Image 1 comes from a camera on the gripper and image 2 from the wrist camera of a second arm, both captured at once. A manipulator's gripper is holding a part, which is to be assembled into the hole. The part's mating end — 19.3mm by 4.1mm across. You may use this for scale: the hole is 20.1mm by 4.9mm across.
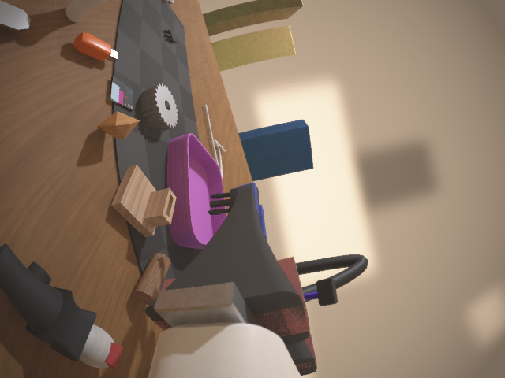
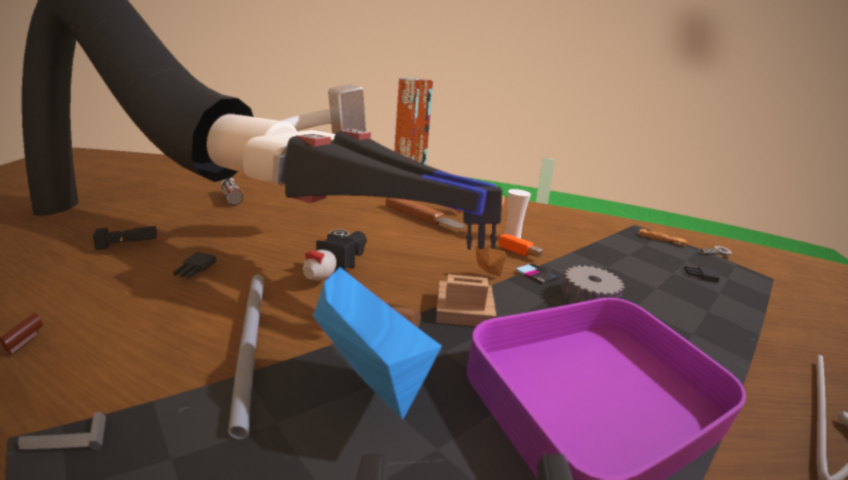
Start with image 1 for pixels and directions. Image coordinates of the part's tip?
(210,204)
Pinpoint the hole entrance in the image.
(169,205)
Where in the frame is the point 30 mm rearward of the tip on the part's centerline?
(246,200)
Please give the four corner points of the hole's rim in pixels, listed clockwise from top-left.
(170,194), (173,198), (169,217), (166,213)
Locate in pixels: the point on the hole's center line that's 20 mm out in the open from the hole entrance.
(191,201)
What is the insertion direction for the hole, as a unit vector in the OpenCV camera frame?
[-0.97, 0.20, 0.13]
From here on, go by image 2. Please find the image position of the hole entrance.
(467,280)
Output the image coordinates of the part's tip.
(480,248)
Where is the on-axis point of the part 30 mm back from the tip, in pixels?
(482,203)
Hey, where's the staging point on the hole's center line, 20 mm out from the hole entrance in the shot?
(471,253)
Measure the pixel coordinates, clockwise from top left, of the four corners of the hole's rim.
(453,277), (482,280), (482,283), (453,280)
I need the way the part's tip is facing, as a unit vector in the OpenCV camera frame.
[0.02, 0.92, 0.39]
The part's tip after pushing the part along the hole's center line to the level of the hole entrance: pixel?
(474,290)
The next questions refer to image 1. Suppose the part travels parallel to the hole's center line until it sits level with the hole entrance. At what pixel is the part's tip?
(178,210)
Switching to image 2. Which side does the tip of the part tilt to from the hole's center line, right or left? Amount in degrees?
right, 5.0°
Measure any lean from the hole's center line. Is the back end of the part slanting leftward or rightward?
It slants leftward.
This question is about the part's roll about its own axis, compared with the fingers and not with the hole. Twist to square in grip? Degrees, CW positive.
+26.9°
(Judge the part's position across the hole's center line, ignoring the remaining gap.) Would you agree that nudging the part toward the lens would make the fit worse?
Yes
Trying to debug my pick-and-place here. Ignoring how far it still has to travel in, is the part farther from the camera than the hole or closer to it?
Closer
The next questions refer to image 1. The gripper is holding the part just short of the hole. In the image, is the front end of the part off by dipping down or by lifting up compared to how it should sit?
up
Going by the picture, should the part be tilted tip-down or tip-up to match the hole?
tip-down
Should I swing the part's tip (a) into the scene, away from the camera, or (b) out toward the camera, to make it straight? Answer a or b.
b
